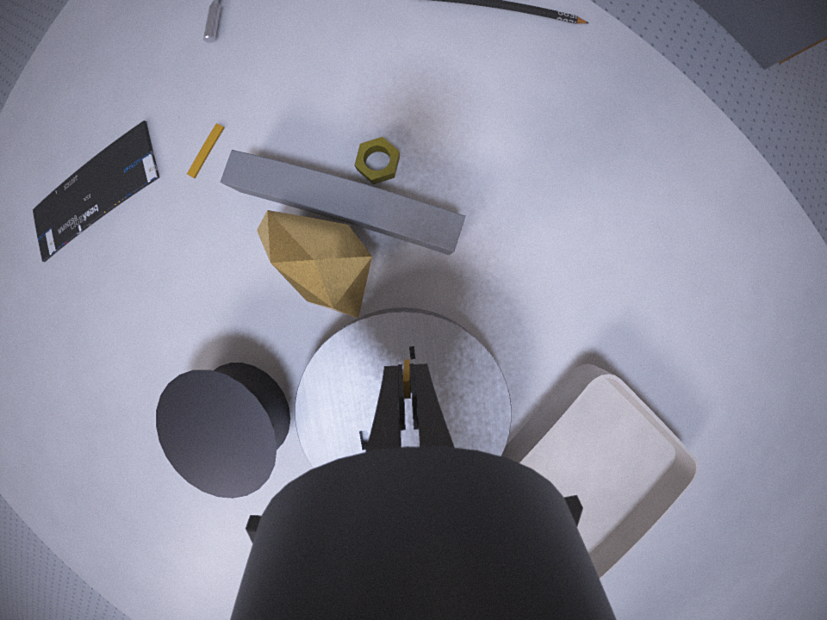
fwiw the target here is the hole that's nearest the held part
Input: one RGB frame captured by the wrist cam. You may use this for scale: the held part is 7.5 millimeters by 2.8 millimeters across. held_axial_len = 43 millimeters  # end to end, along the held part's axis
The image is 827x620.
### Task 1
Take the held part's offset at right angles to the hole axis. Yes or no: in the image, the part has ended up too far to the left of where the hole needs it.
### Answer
Yes

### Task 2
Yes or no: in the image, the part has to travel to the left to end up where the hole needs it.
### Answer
No

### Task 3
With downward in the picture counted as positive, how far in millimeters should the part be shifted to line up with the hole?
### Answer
-1.0 mm
